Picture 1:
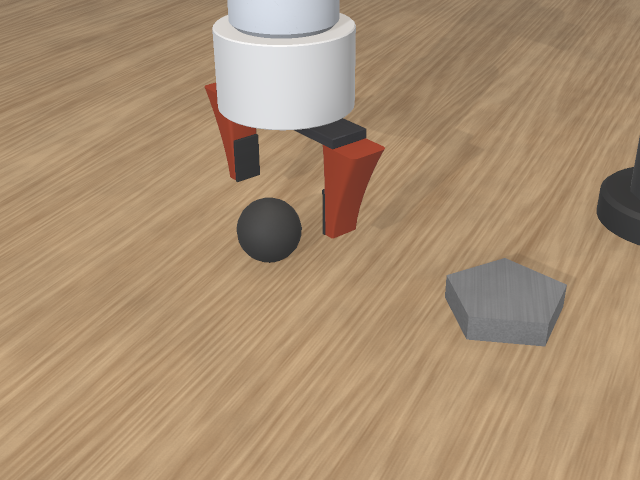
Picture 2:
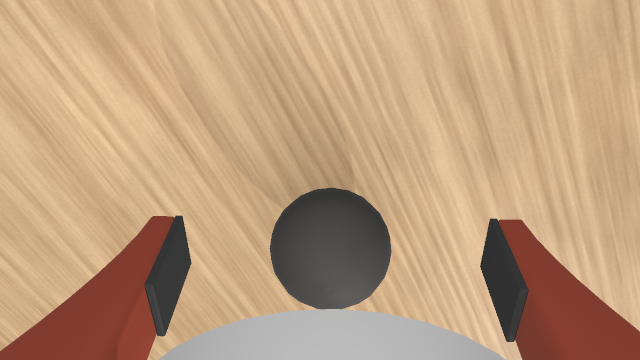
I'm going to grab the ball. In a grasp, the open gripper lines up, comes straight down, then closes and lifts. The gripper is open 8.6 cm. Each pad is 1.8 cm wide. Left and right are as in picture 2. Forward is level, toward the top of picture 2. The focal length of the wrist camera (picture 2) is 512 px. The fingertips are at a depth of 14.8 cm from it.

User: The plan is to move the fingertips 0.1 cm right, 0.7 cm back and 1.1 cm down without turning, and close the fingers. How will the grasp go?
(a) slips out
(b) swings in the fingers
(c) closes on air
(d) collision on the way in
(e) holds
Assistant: e

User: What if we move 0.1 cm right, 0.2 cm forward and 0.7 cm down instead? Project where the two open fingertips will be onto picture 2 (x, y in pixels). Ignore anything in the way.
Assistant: [196, 219] and [485, 221]

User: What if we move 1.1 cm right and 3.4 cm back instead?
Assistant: [234, 320] and [499, 324]

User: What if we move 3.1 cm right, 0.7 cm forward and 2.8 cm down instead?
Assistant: [298, 169] and [562, 170]

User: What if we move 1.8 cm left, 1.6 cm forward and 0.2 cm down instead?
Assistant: [115, 188] and [424, 190]
